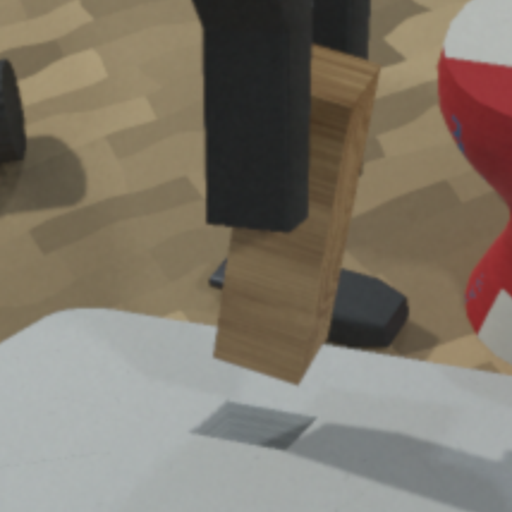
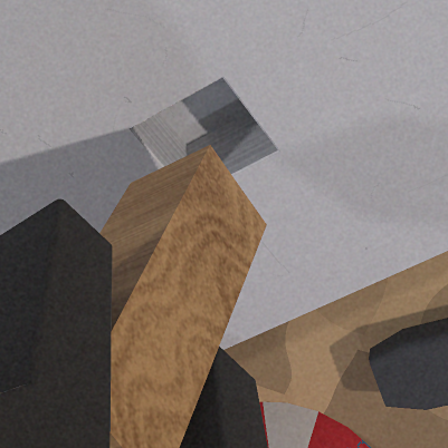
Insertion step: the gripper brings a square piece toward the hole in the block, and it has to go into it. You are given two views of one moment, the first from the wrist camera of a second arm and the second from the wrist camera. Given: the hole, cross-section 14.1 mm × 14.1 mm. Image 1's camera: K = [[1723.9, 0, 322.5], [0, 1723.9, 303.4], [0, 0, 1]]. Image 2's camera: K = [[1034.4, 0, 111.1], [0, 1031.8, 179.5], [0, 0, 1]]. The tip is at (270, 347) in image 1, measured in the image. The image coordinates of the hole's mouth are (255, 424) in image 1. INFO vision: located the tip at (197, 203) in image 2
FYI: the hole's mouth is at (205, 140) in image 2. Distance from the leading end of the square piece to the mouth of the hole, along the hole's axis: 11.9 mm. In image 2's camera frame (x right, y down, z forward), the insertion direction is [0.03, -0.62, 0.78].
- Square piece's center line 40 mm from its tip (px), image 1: (314, 99)
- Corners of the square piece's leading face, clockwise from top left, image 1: (244, 309), (327, 336), (298, 386), (212, 357)
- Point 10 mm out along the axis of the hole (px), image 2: (209, 187)
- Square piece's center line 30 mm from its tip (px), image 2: (118, 360)
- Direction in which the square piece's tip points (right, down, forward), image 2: [0.34, -0.52, 0.79]
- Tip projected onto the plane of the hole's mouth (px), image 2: (194, 146)
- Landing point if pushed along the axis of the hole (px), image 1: (267, 426)
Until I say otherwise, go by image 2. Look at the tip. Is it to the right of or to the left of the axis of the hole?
Left
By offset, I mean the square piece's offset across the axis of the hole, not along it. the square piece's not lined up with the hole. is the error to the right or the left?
to the left
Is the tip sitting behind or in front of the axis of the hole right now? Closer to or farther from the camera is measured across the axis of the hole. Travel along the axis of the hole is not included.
Behind
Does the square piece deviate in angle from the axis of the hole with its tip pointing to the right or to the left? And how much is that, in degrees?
Right, 17°
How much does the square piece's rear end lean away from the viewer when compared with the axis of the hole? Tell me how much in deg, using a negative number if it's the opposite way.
-7
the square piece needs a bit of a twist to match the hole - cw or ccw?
cw
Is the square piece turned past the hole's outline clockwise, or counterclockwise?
counterclockwise
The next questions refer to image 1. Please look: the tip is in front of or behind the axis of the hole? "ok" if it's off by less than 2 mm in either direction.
ok
